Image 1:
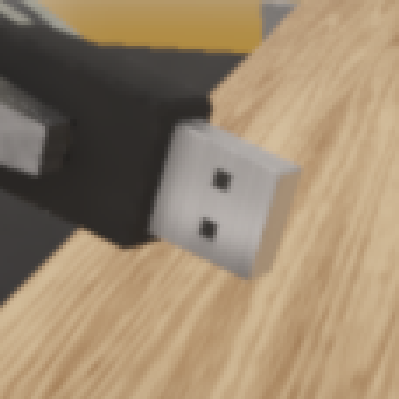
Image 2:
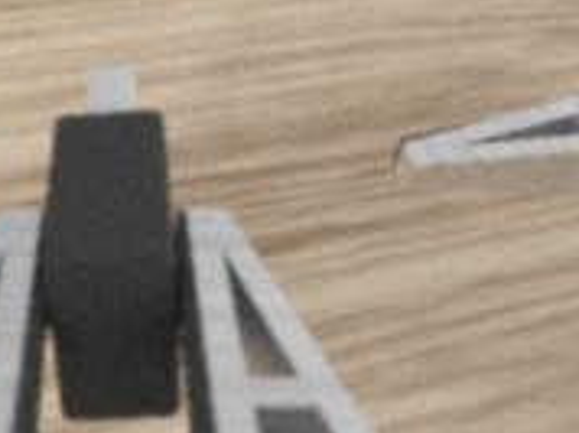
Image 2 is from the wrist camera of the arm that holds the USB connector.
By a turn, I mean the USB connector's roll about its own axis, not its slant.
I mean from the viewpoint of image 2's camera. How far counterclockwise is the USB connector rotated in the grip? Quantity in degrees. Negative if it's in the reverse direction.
4
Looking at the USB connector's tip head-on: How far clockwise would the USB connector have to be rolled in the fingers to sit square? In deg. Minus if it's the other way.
-4
